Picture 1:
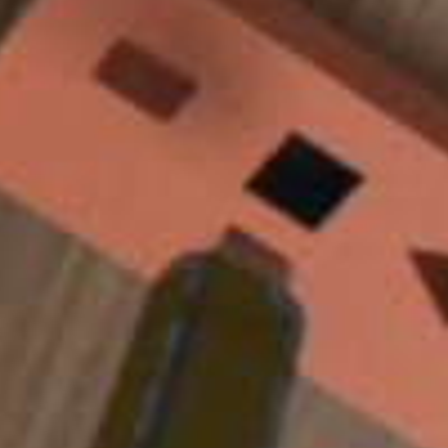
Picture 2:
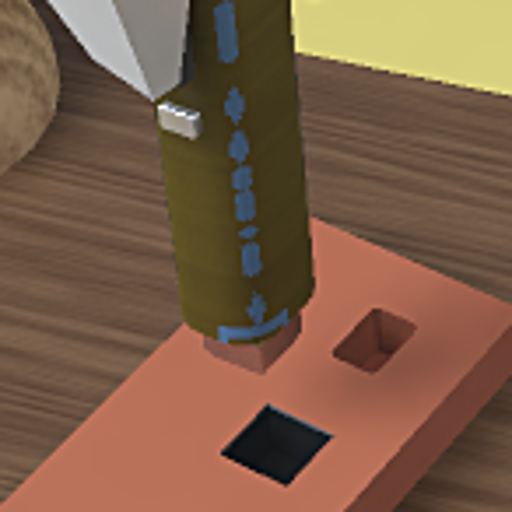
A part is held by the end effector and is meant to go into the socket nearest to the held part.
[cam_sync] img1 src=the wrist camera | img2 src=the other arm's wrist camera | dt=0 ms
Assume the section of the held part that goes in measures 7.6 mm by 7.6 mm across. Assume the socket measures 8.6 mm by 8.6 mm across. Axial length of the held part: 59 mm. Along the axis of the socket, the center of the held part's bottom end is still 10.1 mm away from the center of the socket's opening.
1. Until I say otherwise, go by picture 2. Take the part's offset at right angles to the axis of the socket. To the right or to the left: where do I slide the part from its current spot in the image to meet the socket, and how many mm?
To the right, 1 mm
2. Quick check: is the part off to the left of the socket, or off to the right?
It's off to the left.
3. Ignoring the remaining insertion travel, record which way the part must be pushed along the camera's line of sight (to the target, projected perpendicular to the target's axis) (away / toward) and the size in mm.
Toward, 5 mm
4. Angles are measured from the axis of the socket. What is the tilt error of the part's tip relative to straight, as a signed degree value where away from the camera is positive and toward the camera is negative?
-3°
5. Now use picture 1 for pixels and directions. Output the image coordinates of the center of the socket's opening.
x=303, y=182
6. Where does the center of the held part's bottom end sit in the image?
x=242, y=261
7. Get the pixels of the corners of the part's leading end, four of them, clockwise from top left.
x=232, y=224, x=286, y=258, x=252, y=297, x=198, y=263
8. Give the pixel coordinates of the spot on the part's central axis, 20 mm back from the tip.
x=194, y=416
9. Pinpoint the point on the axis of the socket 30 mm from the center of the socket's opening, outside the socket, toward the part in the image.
x=263, y=403
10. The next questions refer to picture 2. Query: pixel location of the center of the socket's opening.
x=277, y=444
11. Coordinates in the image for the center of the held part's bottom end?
x=254, y=349
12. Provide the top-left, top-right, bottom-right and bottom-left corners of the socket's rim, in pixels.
x=268, y=405, x=331, y=435, x=286, y=485, x=221, y=453
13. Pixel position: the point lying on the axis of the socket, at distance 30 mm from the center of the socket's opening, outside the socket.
x=256, y=242
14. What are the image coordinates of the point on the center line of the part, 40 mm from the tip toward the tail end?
x=219, y=40
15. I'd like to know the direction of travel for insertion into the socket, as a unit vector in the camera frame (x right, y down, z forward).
[0.01, 0.65, 0.76]
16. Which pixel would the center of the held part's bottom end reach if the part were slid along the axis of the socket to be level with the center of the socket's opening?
x=261, y=414
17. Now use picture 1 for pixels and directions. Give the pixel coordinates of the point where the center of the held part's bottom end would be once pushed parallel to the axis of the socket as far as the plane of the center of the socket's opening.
x=257, y=194
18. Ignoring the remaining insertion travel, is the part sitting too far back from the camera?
Yes.
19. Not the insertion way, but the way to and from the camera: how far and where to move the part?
2 mm closer to the camera
